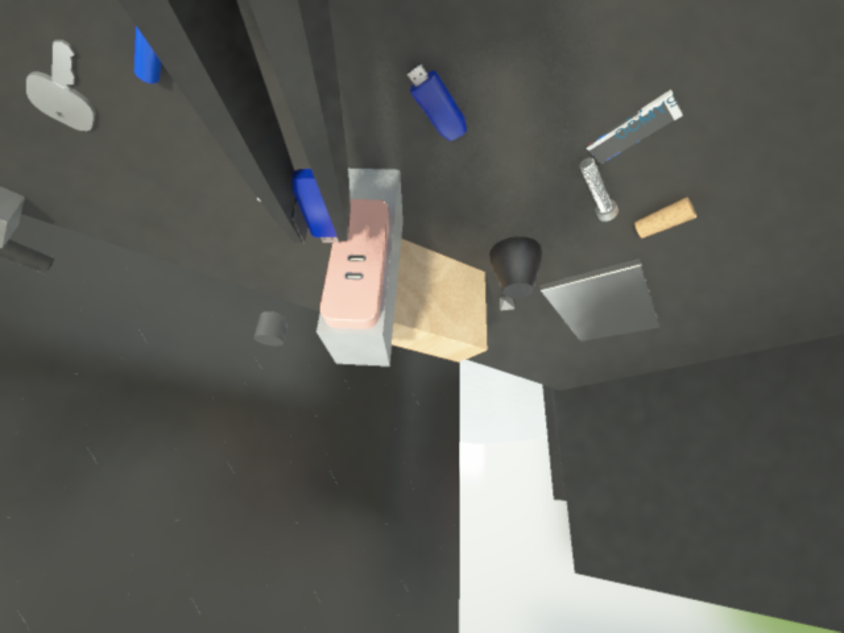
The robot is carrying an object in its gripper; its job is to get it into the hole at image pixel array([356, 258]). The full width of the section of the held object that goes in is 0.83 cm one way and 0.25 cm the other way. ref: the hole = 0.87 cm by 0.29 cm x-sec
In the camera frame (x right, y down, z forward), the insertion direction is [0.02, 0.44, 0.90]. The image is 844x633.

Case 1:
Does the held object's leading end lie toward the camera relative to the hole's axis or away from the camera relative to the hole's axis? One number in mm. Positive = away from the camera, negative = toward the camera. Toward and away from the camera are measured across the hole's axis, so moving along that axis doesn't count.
5
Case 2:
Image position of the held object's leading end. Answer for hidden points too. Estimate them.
[330, 240]
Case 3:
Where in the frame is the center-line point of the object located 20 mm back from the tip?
[320, 212]
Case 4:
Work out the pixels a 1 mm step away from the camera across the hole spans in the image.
1.6
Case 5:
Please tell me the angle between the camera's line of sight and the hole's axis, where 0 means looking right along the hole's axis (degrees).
37
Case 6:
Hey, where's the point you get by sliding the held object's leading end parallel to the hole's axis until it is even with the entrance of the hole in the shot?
[335, 255]
